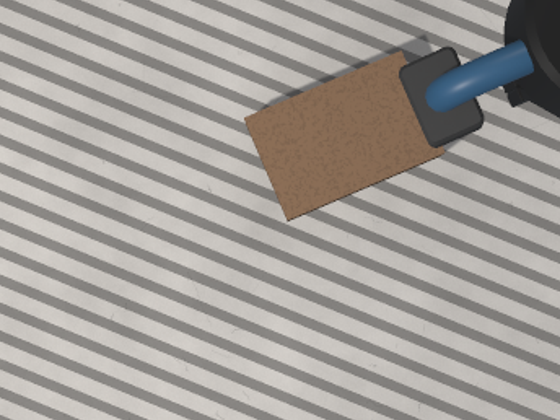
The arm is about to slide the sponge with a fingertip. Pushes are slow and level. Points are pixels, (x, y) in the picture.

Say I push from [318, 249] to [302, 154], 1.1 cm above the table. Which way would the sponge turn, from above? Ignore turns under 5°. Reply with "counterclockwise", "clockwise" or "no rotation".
clockwise
